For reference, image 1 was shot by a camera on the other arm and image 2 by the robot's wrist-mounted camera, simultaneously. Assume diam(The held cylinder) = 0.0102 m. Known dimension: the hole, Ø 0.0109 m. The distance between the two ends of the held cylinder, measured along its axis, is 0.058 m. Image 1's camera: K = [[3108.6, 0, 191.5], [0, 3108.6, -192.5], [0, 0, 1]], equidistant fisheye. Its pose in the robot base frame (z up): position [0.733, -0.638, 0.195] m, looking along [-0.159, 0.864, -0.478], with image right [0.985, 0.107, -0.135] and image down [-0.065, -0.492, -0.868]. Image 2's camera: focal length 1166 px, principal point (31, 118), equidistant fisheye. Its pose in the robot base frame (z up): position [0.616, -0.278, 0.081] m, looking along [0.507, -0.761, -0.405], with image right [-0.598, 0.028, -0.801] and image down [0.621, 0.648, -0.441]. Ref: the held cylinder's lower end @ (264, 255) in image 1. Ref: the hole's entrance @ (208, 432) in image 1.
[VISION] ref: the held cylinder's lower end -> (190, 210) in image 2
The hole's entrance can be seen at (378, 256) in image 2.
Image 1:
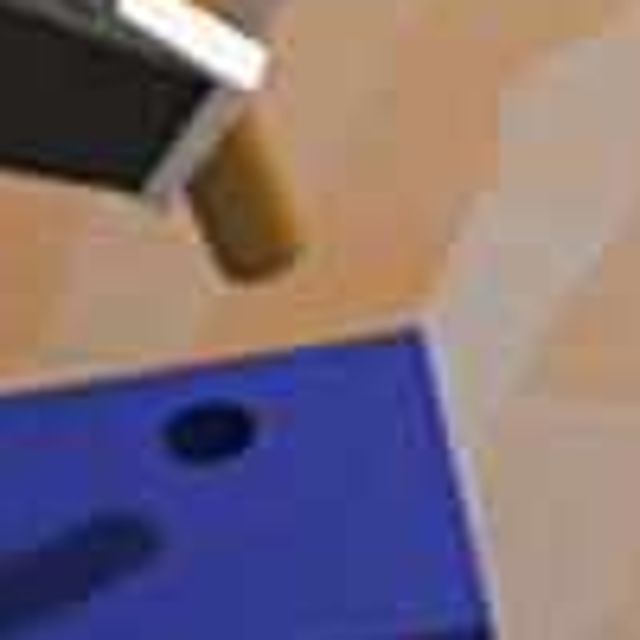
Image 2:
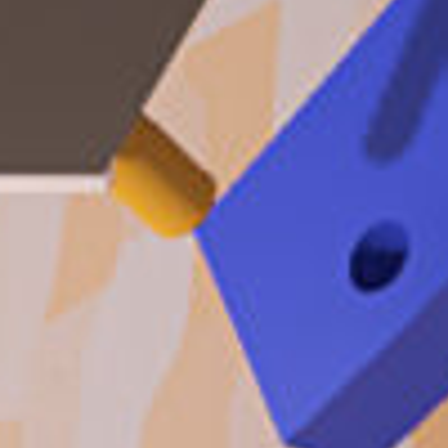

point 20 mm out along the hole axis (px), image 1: (183, 291)
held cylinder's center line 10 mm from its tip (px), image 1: (234, 186)
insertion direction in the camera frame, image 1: [0.13, 0.87, 0.48]
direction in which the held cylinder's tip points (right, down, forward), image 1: [0.31, 0.79, 0.53]
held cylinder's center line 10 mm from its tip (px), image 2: (140, 164)
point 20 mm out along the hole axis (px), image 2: (277, 196)
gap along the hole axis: 26.0 mm
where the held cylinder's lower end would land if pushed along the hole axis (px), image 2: (325, 284)
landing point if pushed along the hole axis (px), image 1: (292, 442)
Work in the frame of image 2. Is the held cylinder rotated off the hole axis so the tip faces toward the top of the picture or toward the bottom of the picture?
down
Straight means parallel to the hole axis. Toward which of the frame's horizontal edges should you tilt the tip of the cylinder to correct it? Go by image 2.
Toward the top edge
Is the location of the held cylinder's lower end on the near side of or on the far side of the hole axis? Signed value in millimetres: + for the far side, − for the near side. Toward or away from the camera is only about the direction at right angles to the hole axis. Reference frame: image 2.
+6.9
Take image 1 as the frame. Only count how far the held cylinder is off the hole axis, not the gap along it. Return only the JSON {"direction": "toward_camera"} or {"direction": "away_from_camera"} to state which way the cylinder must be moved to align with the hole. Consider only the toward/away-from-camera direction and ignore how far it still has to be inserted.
{"direction": "away_from_camera"}
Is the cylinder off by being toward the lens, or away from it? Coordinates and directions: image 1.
Toward the lens, 3.9 mm.
